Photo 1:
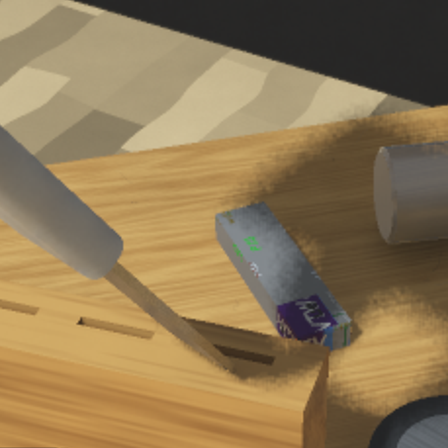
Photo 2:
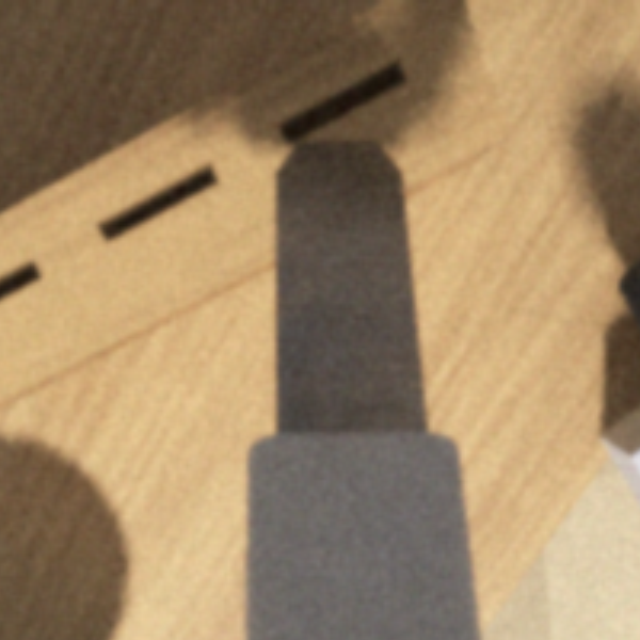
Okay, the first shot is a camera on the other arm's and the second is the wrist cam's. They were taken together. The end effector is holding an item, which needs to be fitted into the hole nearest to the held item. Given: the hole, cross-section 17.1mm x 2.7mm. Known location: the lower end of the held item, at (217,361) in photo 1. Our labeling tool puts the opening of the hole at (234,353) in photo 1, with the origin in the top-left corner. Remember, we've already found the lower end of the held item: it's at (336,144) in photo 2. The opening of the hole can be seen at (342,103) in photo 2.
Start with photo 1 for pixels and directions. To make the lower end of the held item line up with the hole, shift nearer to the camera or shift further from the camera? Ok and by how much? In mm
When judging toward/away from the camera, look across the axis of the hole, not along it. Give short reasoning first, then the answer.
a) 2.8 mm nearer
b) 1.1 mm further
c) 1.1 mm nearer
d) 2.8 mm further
Bottom at (217,361), hole at (234,353)
Gap along the axis ≈ 0.5 mm
Pushed straight in, it lands at (217,363)
Its miss has a component of 9.2 px nearer to the camera
Scale that way ≈ 3.28 px/mm
Offset = 9.2 / 3.28 = 2.8 mm
So: d

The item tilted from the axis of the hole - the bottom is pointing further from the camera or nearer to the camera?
Further

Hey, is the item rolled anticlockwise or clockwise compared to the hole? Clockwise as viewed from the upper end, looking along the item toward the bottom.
Clockwise
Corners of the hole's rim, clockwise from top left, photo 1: (198,340), (275,357), (271,365), (194,349)
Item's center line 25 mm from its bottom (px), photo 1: (165,317)
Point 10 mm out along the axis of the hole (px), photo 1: (233,316)
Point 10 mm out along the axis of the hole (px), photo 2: (342,93)
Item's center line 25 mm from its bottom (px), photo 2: (342,259)
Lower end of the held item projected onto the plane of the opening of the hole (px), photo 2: (336,145)
